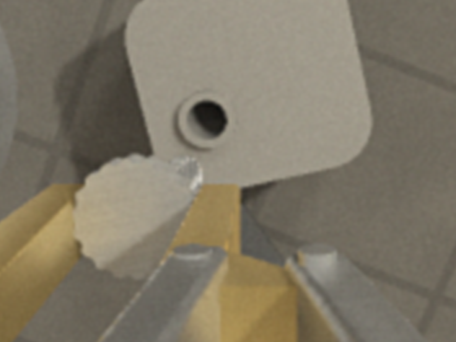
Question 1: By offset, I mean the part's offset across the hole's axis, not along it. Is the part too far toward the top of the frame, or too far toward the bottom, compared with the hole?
Too far toward the bottom
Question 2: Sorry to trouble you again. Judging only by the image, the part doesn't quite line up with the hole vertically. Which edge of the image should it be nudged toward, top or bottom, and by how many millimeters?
Top, 6.8 mm
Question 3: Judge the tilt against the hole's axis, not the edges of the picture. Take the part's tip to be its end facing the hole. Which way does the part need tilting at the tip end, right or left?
Left
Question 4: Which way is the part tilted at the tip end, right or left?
Right
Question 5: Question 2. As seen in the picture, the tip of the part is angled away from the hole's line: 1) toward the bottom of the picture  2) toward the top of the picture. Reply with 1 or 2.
1
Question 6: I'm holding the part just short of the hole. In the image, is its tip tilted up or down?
Down
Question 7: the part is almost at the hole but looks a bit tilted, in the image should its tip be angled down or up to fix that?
its tip should be angled up.
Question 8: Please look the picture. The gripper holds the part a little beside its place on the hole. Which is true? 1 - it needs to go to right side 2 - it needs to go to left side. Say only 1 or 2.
1
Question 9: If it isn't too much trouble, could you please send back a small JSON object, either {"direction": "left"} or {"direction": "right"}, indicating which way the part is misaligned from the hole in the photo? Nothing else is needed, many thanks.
{"direction": "left"}
